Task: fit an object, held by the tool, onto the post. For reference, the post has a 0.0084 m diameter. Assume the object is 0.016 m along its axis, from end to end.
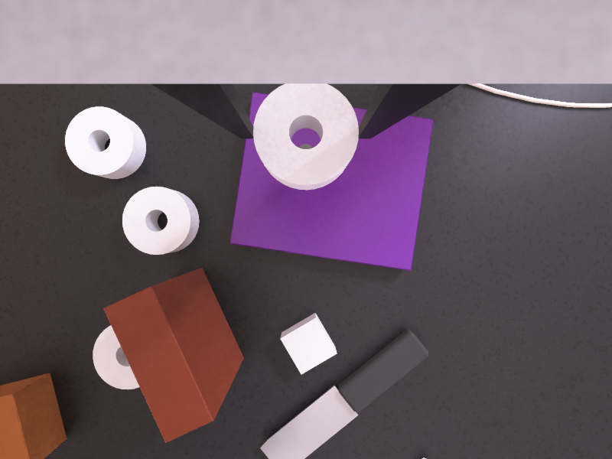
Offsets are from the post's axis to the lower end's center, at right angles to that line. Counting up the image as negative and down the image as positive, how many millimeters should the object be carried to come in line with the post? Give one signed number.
+1.2 mm
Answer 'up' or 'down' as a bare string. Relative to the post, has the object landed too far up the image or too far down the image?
up
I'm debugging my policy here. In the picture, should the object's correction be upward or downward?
Downward
